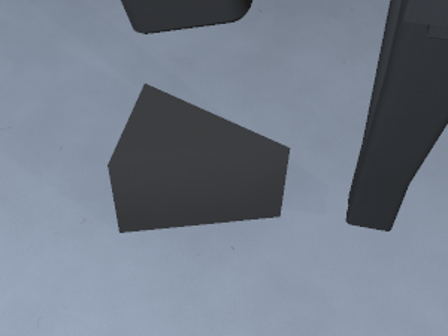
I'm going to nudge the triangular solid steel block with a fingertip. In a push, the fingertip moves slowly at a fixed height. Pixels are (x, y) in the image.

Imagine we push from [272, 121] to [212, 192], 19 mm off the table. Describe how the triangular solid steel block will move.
It slides, and turns clockwise by about 45° (seen from above).
